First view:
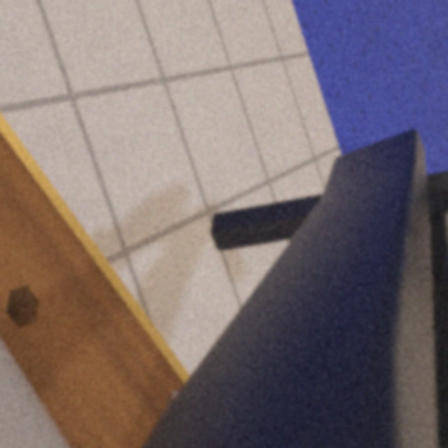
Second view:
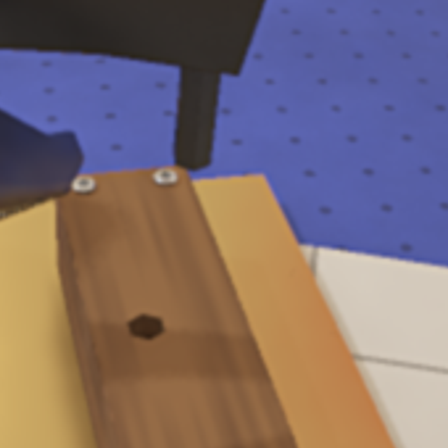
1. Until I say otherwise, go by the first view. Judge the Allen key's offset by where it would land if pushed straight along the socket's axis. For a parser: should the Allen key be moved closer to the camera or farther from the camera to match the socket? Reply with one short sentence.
It should be moved closer to the camera.

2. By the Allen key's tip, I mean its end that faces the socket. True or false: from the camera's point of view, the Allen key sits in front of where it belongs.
False

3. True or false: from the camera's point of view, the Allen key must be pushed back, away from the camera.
False

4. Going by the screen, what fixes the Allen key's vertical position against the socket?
Bring it lower

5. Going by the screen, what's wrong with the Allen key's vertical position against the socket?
It's high

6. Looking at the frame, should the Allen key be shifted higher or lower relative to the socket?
Lower

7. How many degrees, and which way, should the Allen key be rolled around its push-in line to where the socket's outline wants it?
8° counterclockwise.

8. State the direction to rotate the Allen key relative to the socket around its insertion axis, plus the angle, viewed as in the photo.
counterclockwise, 8°

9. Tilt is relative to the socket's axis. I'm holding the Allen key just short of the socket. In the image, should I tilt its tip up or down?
Down

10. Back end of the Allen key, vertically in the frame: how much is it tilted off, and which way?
5°, down

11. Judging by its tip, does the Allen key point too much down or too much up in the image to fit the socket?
up

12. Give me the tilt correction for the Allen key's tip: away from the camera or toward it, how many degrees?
Away from the camera, 3°
